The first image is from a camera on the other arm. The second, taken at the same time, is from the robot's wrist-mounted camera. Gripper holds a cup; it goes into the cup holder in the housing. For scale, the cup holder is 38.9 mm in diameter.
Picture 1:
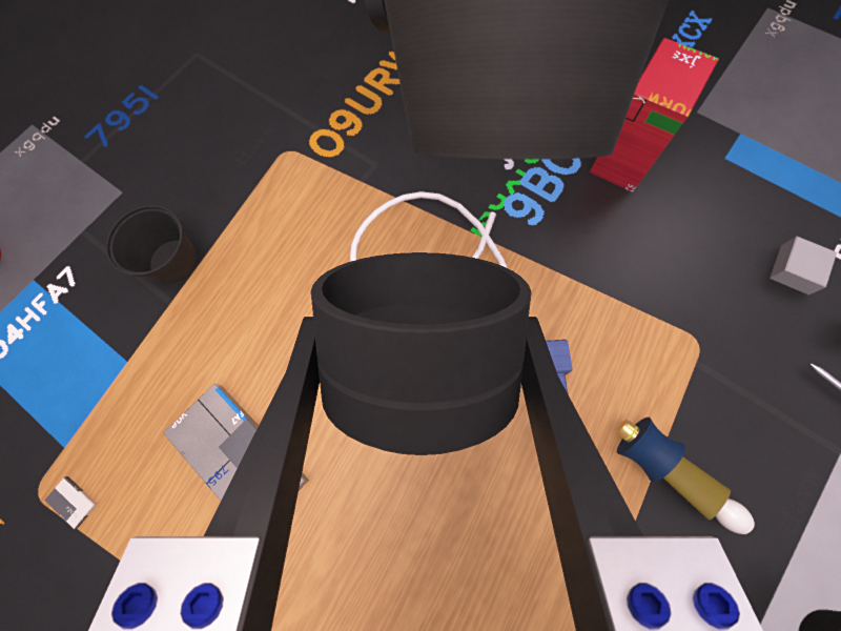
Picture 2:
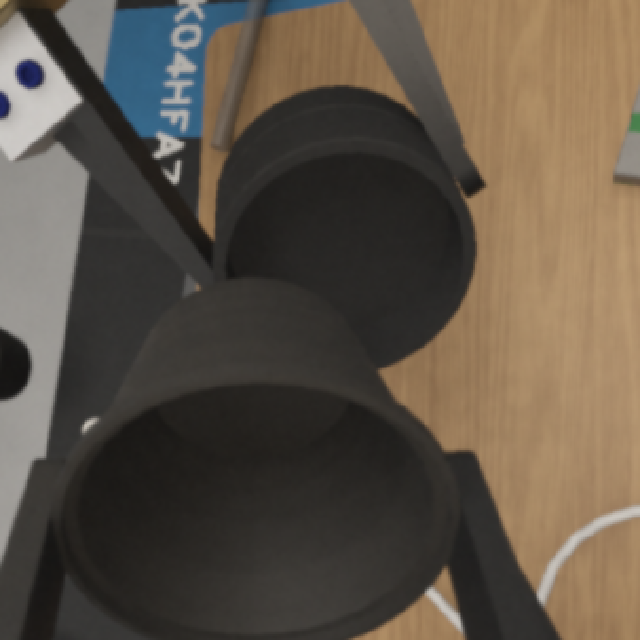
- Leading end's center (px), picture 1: [509, 151]
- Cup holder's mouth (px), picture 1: [420, 282]
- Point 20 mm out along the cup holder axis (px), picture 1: [421, 179]
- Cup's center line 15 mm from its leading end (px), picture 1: [517, 44]
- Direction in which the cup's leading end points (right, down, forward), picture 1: [0.00, 0.92, 0.40]
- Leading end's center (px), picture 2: [251, 376]
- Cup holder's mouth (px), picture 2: [343, 270]
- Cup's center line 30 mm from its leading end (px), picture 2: [256, 529]
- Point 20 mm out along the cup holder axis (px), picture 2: [357, 337]
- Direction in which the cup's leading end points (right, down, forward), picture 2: [-0.02, -0.66, 0.75]
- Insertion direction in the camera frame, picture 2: [-0.01, -0.65, 0.76]
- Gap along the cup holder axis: 25.3 mm
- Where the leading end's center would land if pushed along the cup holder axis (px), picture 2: [250, 287]
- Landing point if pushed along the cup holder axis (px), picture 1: [497, 295]

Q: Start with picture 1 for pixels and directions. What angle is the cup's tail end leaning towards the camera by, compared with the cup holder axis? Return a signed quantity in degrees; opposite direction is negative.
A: -1

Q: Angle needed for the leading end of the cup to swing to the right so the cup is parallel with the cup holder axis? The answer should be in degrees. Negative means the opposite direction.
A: 0

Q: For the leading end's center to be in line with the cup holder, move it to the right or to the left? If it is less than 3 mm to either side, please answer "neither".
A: Left

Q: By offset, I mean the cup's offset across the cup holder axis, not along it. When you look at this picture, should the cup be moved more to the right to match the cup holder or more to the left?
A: left

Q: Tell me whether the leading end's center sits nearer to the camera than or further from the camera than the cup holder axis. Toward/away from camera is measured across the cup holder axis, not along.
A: Nearer

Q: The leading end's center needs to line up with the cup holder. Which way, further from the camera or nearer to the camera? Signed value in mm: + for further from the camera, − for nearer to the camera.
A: 5.3

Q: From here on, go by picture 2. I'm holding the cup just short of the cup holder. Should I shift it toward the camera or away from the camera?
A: I should shift it toward the camera.

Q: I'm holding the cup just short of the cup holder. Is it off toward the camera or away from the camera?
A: It's off away from the camera.

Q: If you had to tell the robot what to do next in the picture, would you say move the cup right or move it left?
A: I'd say move it right.
